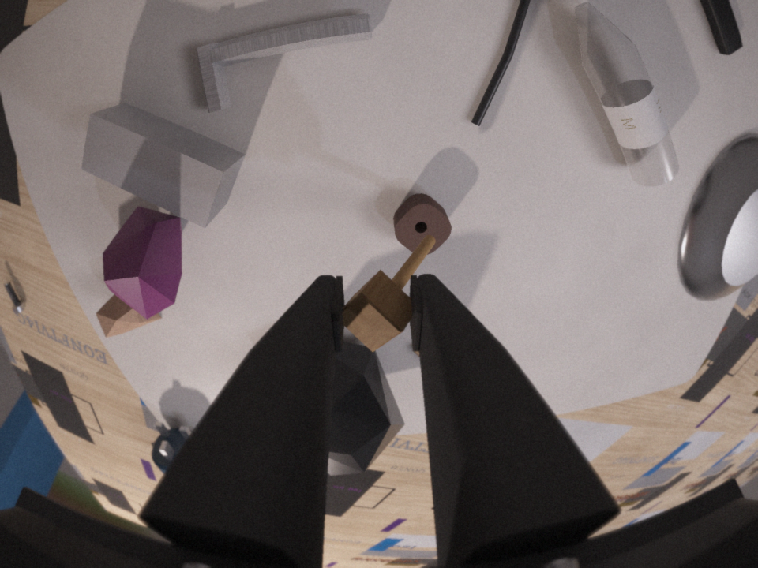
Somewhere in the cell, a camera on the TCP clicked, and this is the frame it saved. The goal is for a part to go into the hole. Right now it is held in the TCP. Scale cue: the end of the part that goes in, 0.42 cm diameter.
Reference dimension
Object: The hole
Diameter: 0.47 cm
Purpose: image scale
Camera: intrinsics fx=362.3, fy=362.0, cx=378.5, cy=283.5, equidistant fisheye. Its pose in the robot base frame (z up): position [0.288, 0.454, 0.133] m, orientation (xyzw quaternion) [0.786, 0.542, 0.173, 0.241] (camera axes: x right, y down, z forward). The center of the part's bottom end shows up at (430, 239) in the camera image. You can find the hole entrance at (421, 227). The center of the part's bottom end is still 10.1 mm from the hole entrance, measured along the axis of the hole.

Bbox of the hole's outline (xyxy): [414, 221, 427, 233]
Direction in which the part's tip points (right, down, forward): [0.44, -0.54, 0.72]
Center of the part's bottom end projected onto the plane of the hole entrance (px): (426, 227)
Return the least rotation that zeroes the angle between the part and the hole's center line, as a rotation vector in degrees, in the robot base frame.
[-26, 8, 0]
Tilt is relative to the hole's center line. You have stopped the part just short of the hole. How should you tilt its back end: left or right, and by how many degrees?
Right, 26°
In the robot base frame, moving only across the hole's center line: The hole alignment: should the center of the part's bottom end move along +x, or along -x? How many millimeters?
0.6 mm -x
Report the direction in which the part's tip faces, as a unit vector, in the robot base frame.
[0.13, 0.43, -0.89]
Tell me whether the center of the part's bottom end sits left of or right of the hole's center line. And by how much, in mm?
2.0 mm right
